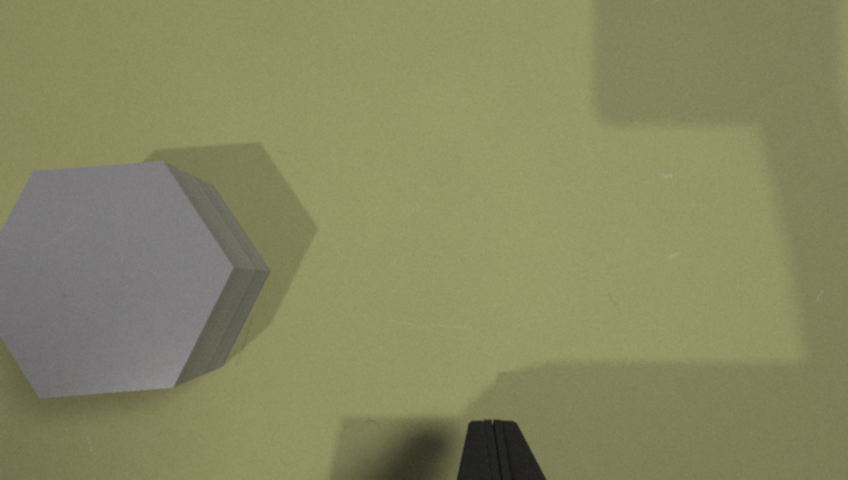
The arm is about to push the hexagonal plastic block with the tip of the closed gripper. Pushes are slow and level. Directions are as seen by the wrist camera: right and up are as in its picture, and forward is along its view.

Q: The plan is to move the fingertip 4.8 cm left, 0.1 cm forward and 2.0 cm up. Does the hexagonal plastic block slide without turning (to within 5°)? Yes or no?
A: Yes
